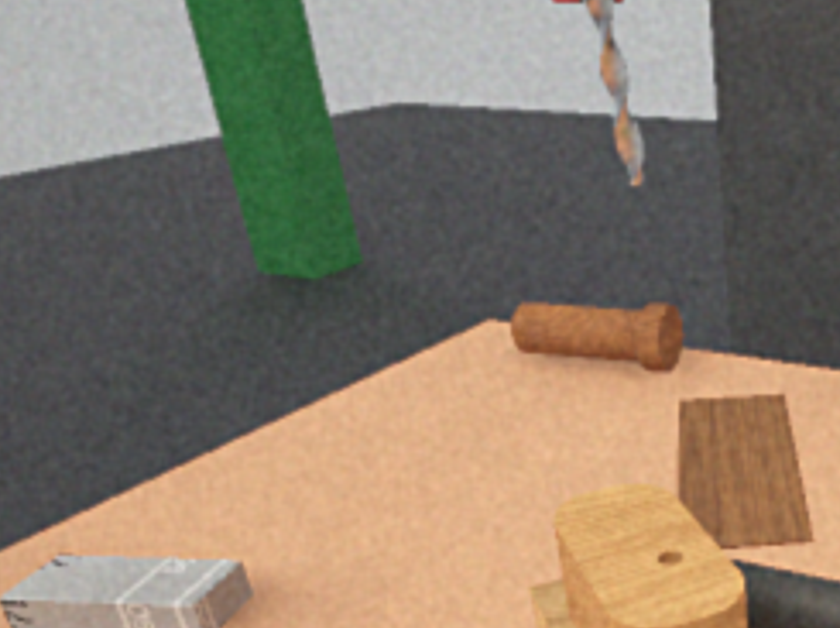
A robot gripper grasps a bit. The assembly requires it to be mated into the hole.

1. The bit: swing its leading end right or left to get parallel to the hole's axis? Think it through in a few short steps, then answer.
Leading end at (637, 181)
30 mm back along its center line: (600, 7)
If it were straight, that would be at (619, 3)
The difference has a component of 19.7 px left
At about 6.0 px/mm, that's 19.7 / 6.0 = 3.3 mm
Its rear end leans asin(3.3 / 30) = 6° that way, so its leading end points right
=> left
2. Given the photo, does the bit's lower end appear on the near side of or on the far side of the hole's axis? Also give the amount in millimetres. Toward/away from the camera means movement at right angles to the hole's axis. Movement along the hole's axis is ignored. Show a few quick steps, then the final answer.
Leading end at (637, 181), hole at (670, 557)
Gap along the axis ≈ 84.5 mm
Pushed straight in, it lands at (675, 567)
Its miss has a component of 10.3 px to the near side
Scale that way ≈ 2.39 px/mm
Offset = 10.3 / 2.39 = 4.3 mm
=> near side, 4.3 mm
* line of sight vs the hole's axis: 58°
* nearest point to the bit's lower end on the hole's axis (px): (632, 176)
